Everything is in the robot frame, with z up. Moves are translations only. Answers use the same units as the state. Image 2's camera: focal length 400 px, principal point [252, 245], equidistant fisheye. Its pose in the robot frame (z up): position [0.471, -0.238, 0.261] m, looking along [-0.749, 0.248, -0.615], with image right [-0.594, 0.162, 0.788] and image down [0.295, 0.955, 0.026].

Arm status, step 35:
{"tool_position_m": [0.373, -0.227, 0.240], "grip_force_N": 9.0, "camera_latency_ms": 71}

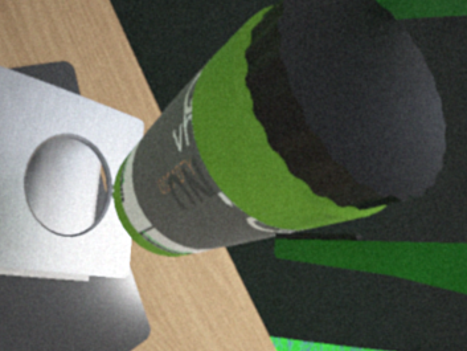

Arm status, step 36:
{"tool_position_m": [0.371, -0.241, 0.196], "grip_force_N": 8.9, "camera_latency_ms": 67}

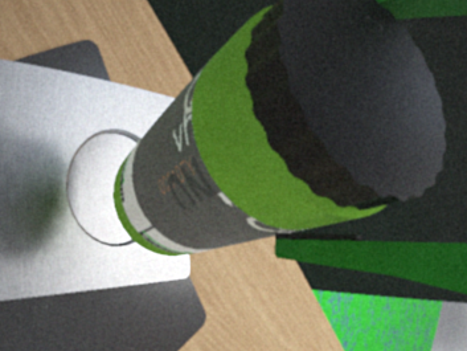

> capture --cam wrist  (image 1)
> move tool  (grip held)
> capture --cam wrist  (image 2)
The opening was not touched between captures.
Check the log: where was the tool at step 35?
[0.373, -0.227, 0.240]

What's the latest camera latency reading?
67 ms

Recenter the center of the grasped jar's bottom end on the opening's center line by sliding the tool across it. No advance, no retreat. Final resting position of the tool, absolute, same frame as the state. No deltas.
[0.370, -0.249, 0.196]

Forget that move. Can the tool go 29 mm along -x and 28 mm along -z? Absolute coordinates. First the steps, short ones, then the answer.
Now at [0.371, -0.241, 0.196]
Move by [-0.029, 0.000, -0.028]
x: 0.371 - 0.029 = 0.342
y: -0.241 + 0.000 = -0.241
z: 0.196 - 0.028 = 0.168
Answer: [0.342, -0.241, 0.168]
